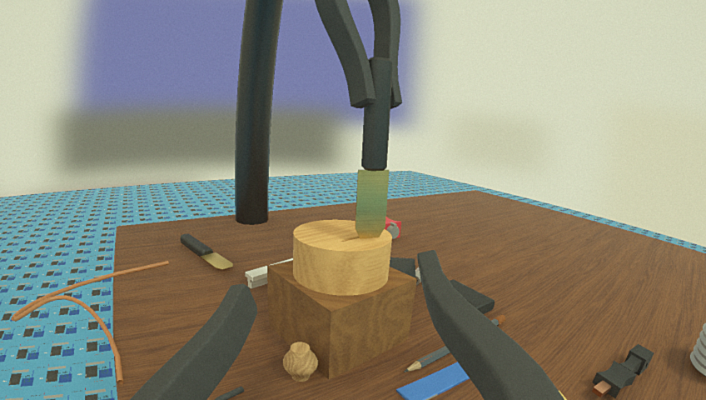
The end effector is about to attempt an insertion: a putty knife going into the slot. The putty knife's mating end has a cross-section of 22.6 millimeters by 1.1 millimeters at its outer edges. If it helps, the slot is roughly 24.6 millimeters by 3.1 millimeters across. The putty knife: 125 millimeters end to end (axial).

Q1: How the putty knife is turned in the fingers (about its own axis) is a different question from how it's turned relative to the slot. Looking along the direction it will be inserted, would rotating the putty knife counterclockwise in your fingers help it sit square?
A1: Yes
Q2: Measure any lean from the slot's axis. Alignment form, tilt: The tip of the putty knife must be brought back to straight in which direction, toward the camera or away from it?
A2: The tip must be brought back 2° toward the camera.
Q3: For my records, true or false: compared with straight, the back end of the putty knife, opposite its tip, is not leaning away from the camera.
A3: True
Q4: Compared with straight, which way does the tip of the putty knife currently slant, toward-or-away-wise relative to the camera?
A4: Away from the camera
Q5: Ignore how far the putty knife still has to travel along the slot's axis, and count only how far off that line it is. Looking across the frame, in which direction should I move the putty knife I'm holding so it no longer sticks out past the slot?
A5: To the left.
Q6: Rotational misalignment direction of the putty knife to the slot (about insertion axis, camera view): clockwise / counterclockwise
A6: clockwise
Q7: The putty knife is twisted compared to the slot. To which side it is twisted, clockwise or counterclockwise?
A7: Clockwise
